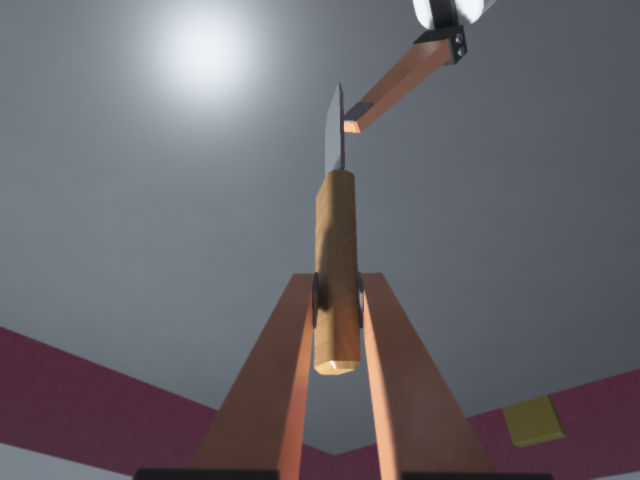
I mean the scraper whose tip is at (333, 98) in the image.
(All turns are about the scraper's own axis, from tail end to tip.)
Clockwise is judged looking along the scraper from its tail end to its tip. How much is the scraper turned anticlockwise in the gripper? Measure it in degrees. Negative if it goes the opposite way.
-16
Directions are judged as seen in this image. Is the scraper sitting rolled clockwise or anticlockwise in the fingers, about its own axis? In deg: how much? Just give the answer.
Clockwise, 16 degrees
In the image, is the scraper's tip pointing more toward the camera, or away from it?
Away
